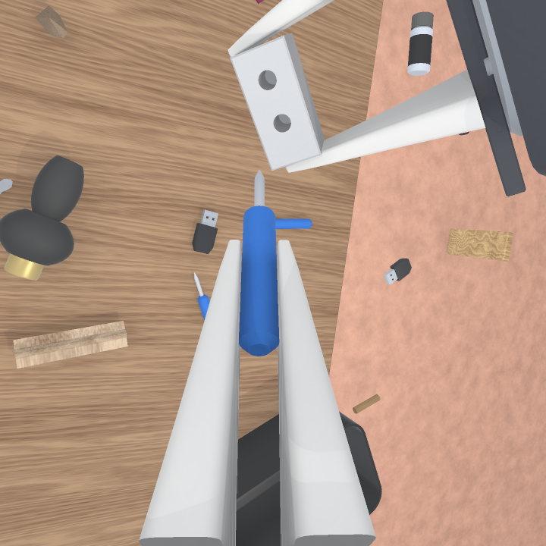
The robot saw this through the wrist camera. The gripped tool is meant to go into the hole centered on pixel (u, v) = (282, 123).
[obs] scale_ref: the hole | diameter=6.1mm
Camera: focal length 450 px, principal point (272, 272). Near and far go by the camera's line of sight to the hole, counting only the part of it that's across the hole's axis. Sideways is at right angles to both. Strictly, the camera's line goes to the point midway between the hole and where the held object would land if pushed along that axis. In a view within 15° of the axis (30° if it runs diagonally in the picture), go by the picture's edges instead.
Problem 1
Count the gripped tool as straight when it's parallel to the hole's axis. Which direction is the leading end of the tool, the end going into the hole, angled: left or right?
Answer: left
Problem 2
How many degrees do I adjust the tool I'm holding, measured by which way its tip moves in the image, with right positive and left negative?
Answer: 17°
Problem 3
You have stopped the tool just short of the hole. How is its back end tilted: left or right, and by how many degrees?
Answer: Right, 17°
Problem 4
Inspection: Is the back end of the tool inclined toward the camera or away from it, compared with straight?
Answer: The back end is inclined 13° away from the camera.
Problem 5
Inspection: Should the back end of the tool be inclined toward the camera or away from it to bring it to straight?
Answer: The back end should be inclined 13° toward the camera.
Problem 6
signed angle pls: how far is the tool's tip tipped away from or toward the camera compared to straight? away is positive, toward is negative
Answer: -13°
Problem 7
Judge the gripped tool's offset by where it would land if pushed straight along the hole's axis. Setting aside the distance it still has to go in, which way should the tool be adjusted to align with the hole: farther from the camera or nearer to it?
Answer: Nearer
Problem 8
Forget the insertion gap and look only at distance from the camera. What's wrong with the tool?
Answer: Too far from the camera.
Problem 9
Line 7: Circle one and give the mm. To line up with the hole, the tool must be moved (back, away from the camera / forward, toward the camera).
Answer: Forward, toward the camera, 12 mm
